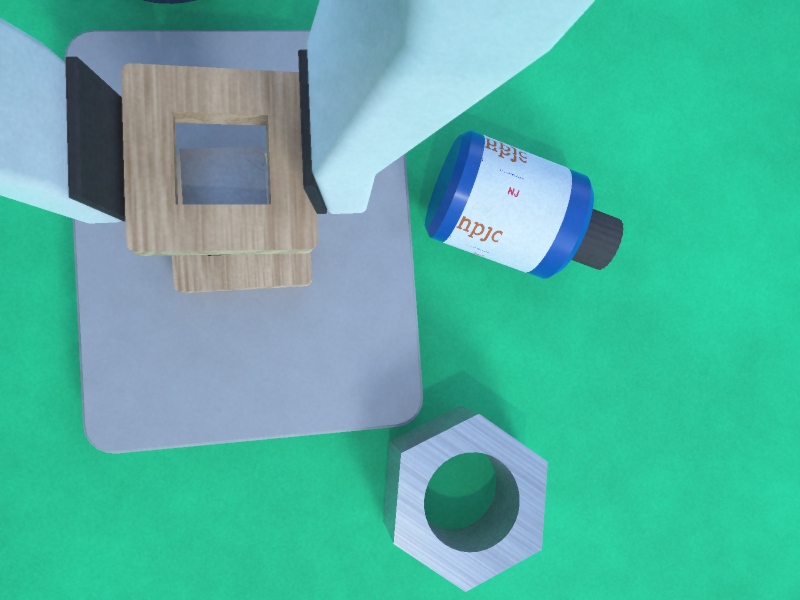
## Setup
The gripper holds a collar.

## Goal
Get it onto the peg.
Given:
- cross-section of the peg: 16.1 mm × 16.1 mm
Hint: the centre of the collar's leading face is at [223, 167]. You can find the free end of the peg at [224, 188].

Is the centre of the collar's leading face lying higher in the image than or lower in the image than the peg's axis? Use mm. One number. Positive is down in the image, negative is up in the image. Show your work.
Lower end at [223, 167], peg at [224, 188]
Gap along the axis ≈ 1.8 mm
Pushed straight on, it lands at [224, 169]
Its miss has a component of 18.2 px up in the image
Scale that way ≈ 5.03 px/mm
Offset = 18.2 / 5.03 = 3.6 mm
Answer: -3.6

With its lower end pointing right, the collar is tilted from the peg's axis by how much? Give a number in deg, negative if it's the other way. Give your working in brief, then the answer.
Lower end at [223, 167]
10 mm back along its center line: [222, 153]
If it were straight, that would be at [216, 153]
The difference has a component of 5.5 px right
At about 5.75 px/mm, that's 5.5 / 5.75 = 1.0 mm
Its top leans asin(1.0 / 10) = 6° that way, so its lower end points left
Answer: -6

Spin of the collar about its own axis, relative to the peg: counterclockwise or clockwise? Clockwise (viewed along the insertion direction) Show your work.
Across its lower end, its midline runs from [129, 165] to [310, 169]
Matched to the peg, that would run from [129, 168] to [310, 166]
So it's rolled about 2° clockwise
Answer: Clockwise

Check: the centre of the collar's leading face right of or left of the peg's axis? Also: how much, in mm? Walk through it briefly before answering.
Lower end at [223, 167], peg at [224, 188]
Gap along the axis ≈ 1.8 mm
Pushed straight on, it lands at [224, 169]
Its miss has a component of 0.6 px left
Scale that way ≈ 5.23 px/mm
Offset = 0.6 / 5.23 = 0.1 mm
Answer: Left, 0.1 mm

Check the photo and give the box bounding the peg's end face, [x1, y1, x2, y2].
[179, 146, 268, 230]

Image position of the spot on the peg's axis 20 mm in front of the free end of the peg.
[211, 161]
